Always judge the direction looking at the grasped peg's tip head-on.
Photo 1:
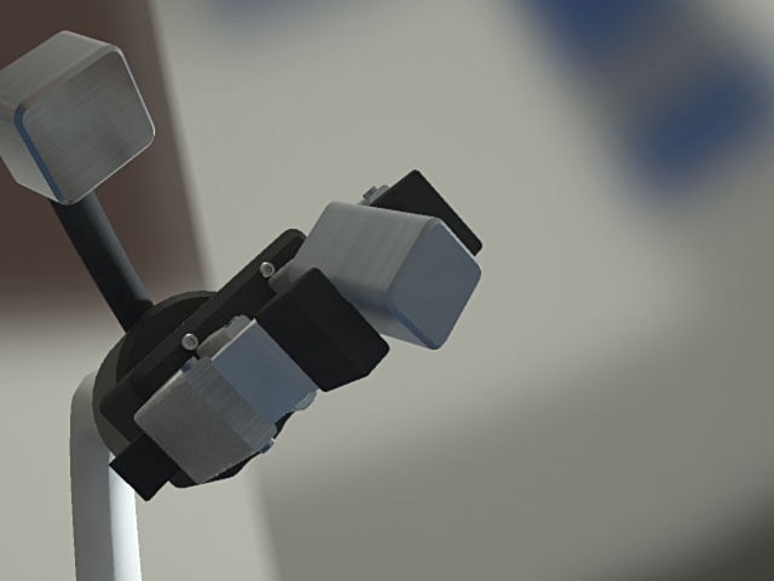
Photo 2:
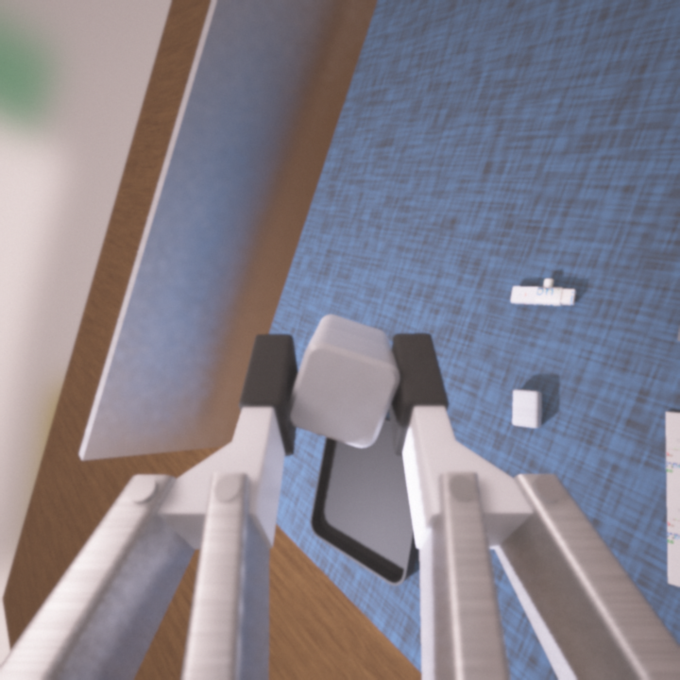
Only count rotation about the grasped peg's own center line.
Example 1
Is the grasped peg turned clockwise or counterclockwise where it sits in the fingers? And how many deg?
counterclockwise, 19°
